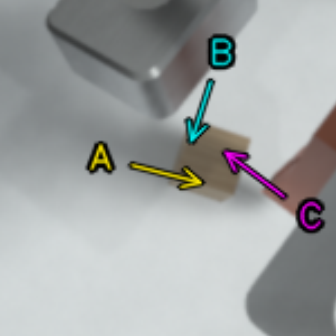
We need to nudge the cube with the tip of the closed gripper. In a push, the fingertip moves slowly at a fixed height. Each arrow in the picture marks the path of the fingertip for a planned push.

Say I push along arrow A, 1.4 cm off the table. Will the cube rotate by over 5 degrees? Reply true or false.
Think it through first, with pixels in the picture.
The push goes from (132, 165) to (200, 182).
In the picture, it goes mostly right.
The center of mass is at (208, 162).
The push's line passes below the center of mass.
Pushing right, below the center of mass, turns it counterclockwise.
Answer: true
